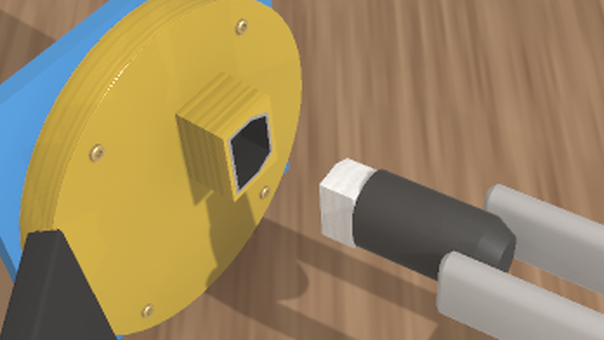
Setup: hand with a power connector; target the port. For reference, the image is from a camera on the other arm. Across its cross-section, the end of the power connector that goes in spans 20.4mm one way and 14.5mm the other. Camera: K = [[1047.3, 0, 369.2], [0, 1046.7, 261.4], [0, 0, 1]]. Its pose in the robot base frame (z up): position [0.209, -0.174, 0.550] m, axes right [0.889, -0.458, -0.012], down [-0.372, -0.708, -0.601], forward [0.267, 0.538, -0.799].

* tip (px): (333, 192)
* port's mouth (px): (251, 149)
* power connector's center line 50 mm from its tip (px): (499, 262)
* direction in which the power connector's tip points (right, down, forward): [-0.87, -0.38, 0.31]
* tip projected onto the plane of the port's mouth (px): (257, 152)
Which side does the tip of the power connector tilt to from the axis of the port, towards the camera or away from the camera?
towards
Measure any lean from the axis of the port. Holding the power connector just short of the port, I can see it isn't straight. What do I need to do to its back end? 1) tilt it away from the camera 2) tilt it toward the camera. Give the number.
2
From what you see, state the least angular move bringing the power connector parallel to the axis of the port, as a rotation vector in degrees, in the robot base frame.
[0, 0, -5]
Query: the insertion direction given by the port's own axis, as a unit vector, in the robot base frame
[-0.47, 0.88, 0.00]
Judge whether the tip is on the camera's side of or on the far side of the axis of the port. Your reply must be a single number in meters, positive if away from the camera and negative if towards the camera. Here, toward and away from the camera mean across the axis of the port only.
+0.0040
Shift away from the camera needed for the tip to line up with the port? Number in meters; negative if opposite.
-0.0040
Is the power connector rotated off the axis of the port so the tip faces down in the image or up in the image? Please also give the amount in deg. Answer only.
down, 5°
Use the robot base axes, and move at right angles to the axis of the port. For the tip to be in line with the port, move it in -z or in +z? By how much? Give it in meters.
+z, 0.0032 m
